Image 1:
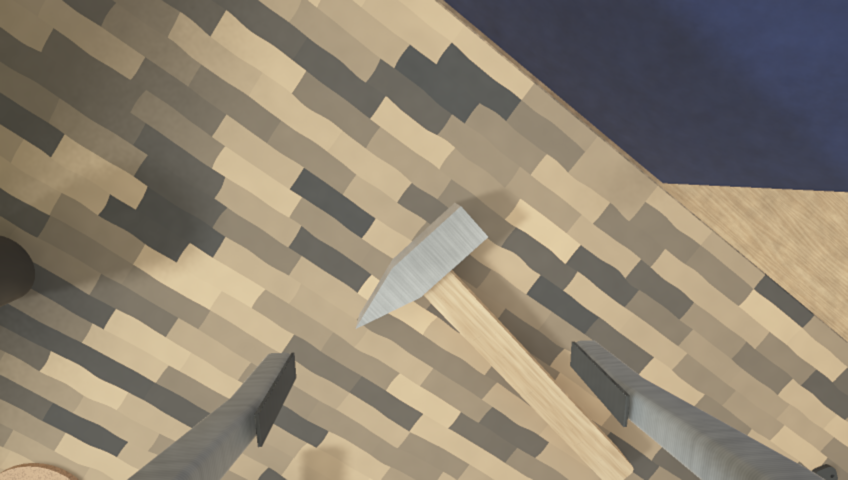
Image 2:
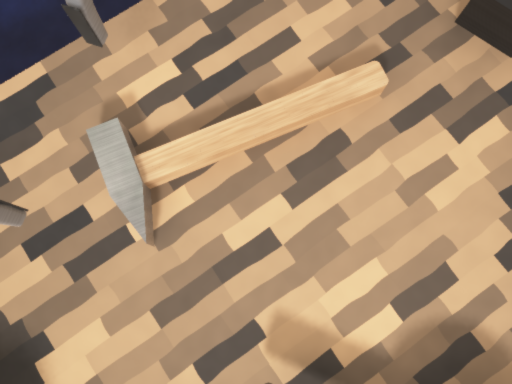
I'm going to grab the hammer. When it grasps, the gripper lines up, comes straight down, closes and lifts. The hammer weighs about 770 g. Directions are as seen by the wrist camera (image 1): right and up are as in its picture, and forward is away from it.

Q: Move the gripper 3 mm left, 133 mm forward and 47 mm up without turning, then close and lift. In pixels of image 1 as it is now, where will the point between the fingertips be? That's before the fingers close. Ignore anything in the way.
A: [426, 240]

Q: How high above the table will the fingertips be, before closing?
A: 18 mm

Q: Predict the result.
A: It swings in the fingers, since they grip too far from its center of mass.

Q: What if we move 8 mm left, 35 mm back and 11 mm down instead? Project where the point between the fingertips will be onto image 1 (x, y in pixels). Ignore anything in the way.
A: [414, 432]

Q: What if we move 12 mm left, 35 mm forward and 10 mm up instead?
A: [409, 315]

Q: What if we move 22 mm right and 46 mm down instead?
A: [492, 475]

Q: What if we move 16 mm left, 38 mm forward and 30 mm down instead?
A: [402, 395]

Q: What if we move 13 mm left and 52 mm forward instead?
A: [409, 327]

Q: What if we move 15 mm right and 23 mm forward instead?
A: [466, 342]

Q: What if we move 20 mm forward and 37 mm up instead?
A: [434, 262]
